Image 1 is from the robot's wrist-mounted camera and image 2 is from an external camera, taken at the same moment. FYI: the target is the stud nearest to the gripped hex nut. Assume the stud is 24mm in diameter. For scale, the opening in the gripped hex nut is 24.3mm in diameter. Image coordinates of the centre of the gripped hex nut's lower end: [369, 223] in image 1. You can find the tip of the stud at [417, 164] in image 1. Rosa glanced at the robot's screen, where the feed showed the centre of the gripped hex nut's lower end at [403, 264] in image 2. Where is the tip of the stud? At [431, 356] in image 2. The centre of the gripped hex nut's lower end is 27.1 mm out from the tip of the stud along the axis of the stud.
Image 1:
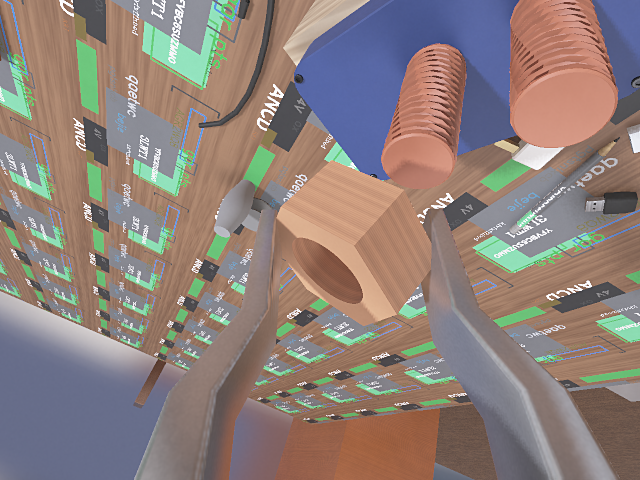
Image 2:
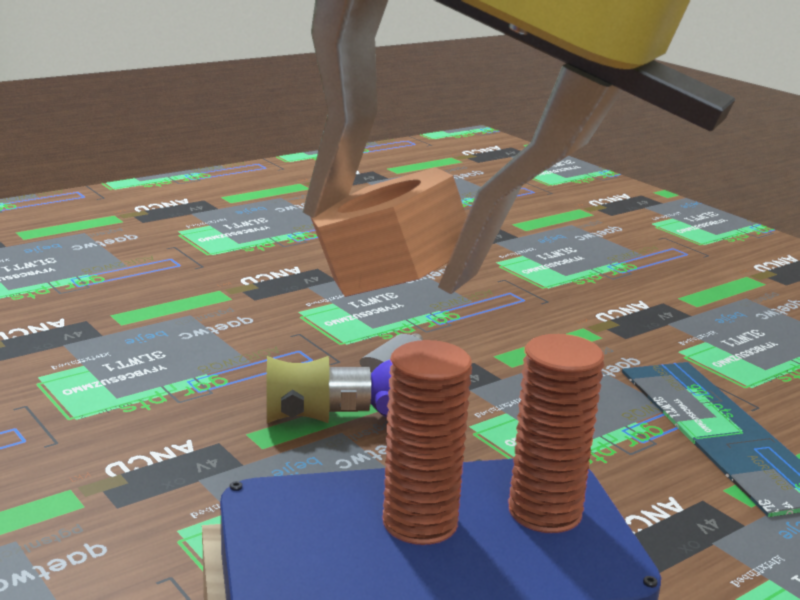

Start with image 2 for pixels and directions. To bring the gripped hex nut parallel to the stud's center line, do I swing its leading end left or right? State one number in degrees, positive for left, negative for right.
22
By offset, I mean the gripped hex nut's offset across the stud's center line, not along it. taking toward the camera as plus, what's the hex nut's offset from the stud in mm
-2.5 mm
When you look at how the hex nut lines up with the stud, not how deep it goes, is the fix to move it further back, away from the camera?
No
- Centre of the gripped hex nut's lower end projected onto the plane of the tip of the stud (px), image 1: [386, 162]
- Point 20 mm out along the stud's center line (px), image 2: [435, 292]
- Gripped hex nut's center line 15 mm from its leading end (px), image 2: [385, 214]
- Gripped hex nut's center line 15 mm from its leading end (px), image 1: [338, 258]
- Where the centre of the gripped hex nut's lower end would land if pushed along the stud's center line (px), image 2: [398, 350]
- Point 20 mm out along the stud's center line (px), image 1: [407, 209]
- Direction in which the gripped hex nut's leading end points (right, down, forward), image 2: [0.33, 0.91, 0.27]
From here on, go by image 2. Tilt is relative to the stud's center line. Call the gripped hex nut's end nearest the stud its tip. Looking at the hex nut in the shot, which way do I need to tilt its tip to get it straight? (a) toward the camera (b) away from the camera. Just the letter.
b
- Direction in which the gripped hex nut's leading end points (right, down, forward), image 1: [0.63, -0.66, 0.41]
